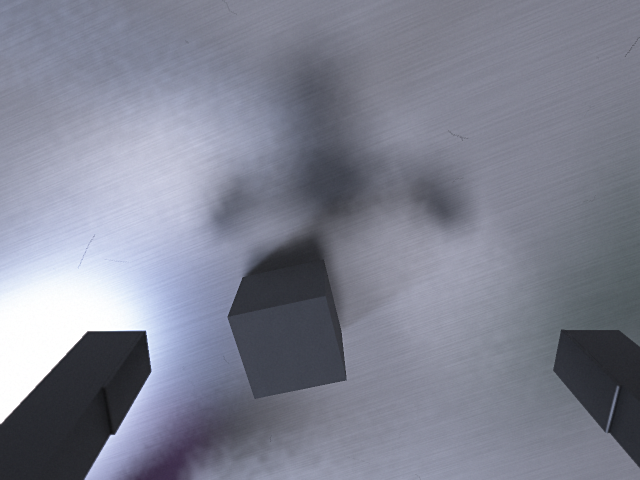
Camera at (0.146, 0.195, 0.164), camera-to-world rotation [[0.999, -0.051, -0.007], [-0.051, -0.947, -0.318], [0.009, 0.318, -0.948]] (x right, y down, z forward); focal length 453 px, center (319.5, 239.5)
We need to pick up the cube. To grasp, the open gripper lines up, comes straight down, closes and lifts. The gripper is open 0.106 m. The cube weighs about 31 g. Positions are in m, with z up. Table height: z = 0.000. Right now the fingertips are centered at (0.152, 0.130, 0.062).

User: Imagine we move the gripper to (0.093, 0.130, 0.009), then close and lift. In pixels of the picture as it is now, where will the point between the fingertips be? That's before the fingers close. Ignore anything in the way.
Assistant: (181, 280)

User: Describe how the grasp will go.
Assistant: A finger hits the cube on the way in.

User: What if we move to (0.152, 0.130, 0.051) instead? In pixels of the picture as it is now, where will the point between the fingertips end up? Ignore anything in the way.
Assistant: (350, 330)
